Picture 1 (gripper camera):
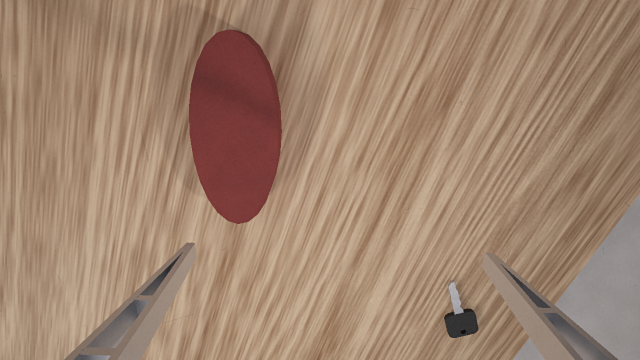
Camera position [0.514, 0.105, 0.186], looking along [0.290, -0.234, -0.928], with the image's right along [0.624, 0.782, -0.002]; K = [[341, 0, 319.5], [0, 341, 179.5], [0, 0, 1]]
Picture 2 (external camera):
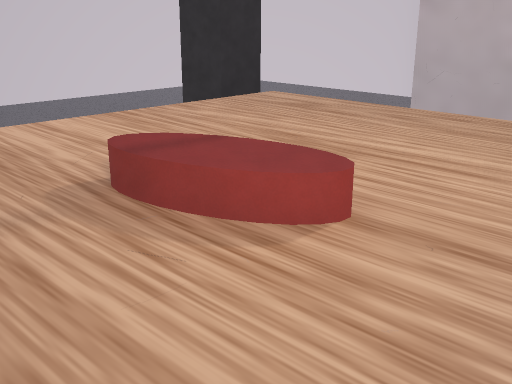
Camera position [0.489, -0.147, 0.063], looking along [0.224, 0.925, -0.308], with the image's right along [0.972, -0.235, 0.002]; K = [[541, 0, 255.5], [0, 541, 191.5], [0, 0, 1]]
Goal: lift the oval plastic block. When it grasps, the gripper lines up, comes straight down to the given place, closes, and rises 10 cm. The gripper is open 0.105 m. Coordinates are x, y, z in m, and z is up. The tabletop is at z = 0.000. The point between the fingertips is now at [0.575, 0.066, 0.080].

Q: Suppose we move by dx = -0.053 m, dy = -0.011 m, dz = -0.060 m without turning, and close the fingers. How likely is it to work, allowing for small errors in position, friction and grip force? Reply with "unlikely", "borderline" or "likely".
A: unlikely
